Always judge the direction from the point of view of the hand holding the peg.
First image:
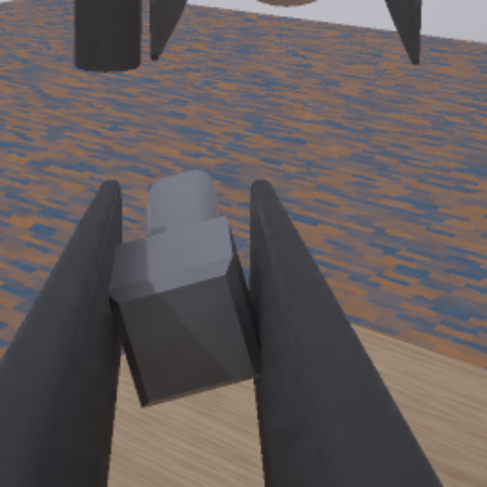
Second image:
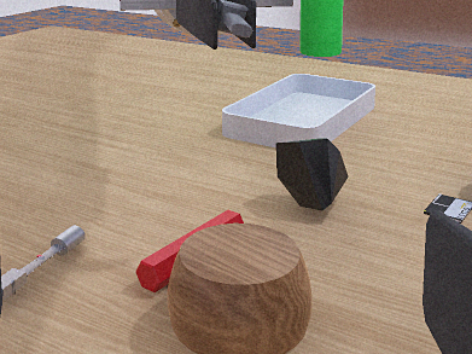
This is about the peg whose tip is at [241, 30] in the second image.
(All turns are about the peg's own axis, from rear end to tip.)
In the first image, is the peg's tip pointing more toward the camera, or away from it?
away
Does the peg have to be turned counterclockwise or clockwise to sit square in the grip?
clockwise
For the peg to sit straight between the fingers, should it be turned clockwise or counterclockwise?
clockwise
